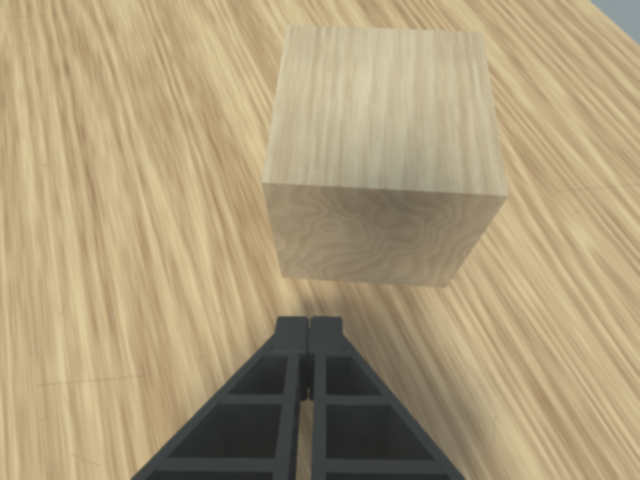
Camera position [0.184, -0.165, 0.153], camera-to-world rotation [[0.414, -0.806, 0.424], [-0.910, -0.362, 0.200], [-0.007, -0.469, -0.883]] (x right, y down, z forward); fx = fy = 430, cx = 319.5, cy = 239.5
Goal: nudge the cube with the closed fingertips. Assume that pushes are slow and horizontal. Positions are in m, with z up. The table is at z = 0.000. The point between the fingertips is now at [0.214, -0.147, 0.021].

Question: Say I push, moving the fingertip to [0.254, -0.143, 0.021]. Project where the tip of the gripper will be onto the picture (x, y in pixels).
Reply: [348, 233]

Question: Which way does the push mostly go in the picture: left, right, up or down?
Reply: up

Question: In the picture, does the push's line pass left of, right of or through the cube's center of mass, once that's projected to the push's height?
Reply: Through it

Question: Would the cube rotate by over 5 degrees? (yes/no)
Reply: no

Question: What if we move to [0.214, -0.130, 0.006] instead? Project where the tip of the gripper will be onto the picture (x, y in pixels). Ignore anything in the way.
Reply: [266, 330]

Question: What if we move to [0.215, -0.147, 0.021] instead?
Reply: [310, 337]

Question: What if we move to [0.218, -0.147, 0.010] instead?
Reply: [315, 339]
